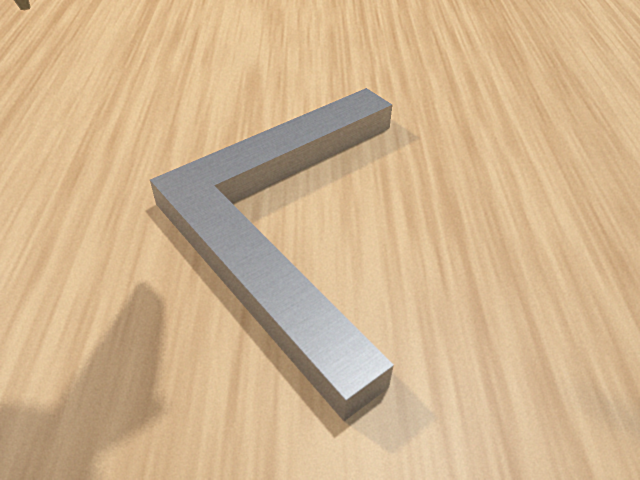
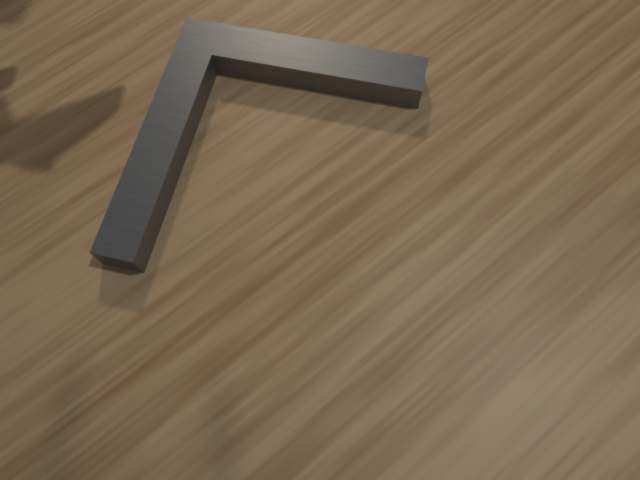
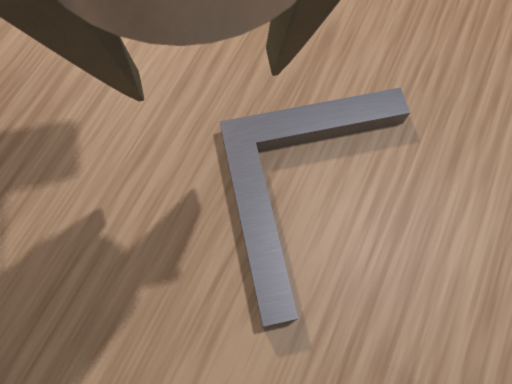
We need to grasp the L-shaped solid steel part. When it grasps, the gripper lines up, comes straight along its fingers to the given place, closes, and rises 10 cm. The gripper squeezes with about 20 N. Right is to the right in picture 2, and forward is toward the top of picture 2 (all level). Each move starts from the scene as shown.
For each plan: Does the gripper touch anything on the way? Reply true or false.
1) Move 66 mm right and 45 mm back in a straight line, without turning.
false
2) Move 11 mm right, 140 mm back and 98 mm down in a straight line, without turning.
false
